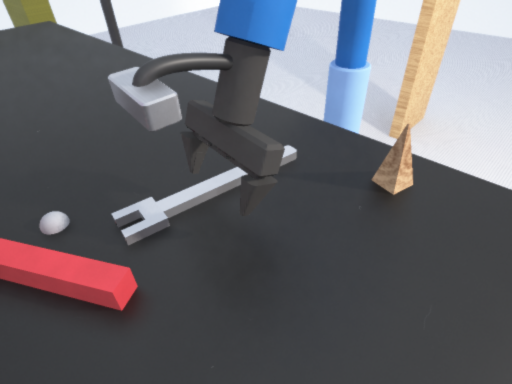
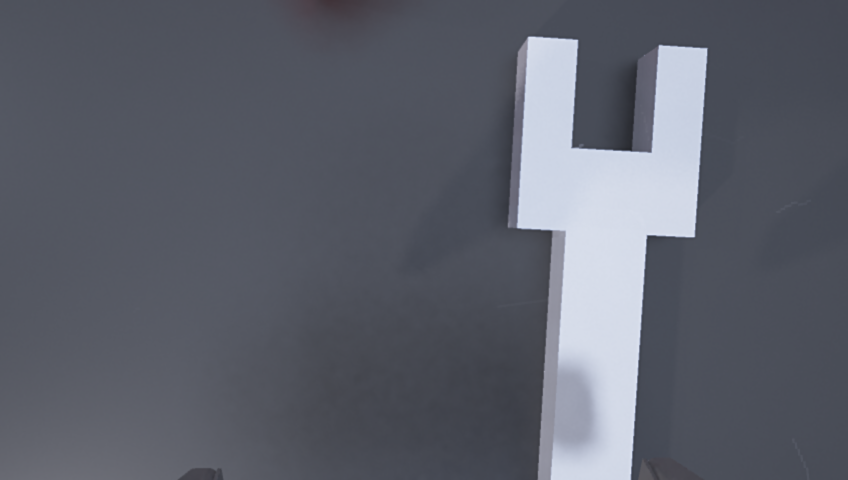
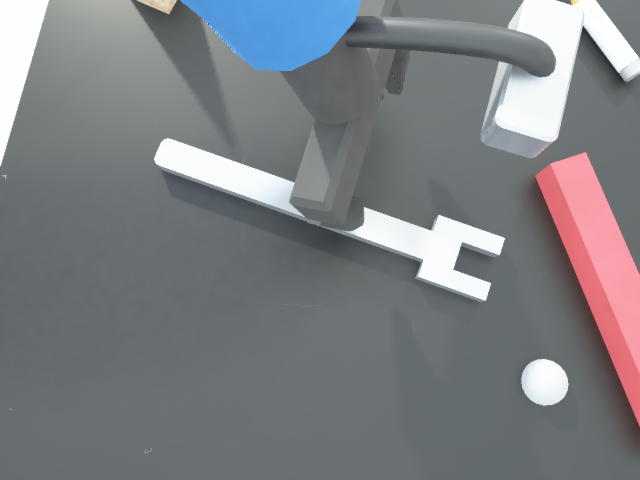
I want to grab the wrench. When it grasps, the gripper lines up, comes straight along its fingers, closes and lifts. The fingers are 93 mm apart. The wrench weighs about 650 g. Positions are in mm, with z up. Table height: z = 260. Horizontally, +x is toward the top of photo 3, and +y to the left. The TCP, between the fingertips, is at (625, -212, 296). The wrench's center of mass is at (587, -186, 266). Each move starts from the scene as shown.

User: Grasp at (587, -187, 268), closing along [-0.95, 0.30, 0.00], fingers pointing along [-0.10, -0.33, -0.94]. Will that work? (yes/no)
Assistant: yes

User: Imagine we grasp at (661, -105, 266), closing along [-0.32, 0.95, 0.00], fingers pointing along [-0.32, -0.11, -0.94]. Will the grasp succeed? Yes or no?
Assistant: No

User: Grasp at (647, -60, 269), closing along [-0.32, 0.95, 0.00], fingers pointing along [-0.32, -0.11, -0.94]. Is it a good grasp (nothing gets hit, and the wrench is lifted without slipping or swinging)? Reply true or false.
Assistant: false

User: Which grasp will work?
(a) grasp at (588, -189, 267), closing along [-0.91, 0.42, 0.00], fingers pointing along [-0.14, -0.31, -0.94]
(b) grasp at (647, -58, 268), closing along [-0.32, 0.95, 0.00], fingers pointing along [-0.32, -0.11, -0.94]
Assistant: (a)

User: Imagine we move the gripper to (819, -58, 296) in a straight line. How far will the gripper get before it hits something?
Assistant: About 212 mm

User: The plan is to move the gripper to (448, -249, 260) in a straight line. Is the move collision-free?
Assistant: No

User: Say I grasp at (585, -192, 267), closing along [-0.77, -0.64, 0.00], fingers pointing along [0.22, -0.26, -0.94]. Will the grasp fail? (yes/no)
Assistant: yes

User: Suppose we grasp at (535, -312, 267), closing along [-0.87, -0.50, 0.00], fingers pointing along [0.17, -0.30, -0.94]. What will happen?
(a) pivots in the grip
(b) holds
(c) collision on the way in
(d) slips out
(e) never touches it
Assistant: c

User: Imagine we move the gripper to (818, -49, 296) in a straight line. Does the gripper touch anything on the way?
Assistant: Yes.

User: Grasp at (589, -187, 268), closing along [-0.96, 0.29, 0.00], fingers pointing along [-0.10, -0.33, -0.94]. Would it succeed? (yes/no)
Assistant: yes
